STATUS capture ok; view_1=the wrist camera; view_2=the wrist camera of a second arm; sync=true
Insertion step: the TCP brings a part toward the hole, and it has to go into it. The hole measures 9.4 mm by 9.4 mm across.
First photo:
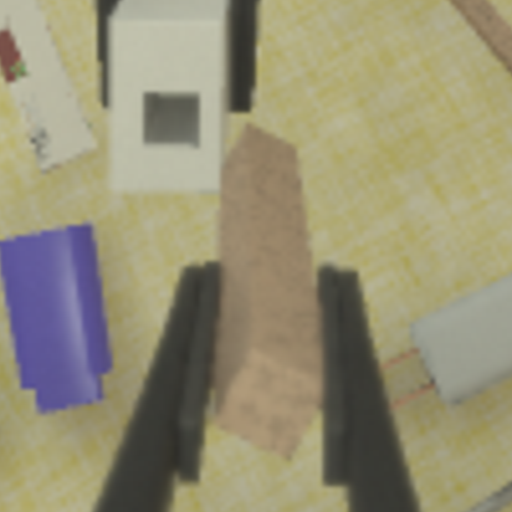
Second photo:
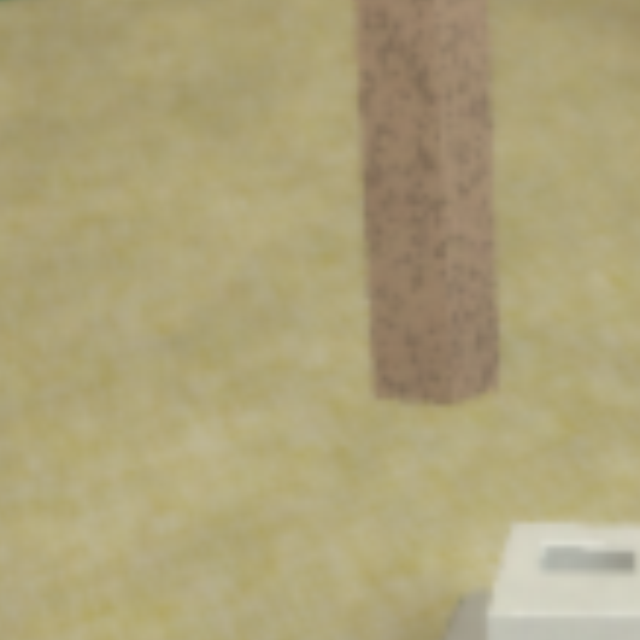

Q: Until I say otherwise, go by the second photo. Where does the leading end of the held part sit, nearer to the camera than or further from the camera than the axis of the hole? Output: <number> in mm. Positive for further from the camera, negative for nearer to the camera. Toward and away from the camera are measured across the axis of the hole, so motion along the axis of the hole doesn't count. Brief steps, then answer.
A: The second photo: leading end at x=437, y=394, hole at x=588, y=558
The first photo: leading end at x=258, y=158, hole at x=171, y=120
Let g be the gap along the axis, d the offset away from the second photo's camera, and s the offset to the right in the second photo
s ≈ -15.0 mm
In the second photo it looks 15.9 mm out along the axis: 0.96 g + 0.29 d + 0.01 s = 15.9
In the first photo it looks 2.0 mm out along the axis: 0.29 g + 0.9 d + 0.31 s = 2.0
Solving: g = 16.0 mm, d = 2.2 mm
Final answer: 2.2

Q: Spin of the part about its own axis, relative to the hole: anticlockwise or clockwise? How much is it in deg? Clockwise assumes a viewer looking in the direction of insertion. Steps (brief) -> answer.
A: Across its leading end, its midline runs from x=399, y=390 to x=476, y=397
Matched to the hole, that would run from x=392, y=394 to x=483, y=393
So it's rolled about 27° clockwise
Final answer: 27° clockwise

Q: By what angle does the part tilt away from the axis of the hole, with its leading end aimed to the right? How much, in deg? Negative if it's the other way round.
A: 2

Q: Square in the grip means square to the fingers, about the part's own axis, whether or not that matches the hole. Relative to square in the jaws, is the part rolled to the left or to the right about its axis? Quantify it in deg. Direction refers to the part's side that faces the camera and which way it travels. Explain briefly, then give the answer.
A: Across its leading end, its midline runs from x=399, y=390 to x=476, y=397
Square in the fingers, that would run from x=392, y=394 to x=483, y=393
So it's rolled about 27° to the left
Final answer: 27° left
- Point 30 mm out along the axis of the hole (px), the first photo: x=155, y=178
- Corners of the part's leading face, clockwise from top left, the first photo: x=246, y=121, x=296, y=146, x=270, y=194, x=220, y=170
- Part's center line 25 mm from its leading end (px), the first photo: x=261, y=213
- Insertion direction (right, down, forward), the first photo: [0.00, -0.17, 0.99]
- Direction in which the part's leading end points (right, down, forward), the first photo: [-0.03, -0.17, 0.98]
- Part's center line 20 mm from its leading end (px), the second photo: x=429, y=189
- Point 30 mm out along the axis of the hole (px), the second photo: x=593, y=258
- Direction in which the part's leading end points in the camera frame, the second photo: [0.01, 0.98, 0.21]
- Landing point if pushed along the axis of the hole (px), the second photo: x=438, y=551
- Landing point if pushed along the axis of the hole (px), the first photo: x=260, y=128

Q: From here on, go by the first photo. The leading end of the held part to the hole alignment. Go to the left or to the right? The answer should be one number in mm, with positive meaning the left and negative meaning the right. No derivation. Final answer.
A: 15.1

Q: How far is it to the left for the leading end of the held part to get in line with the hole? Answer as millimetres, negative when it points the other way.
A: 15.1
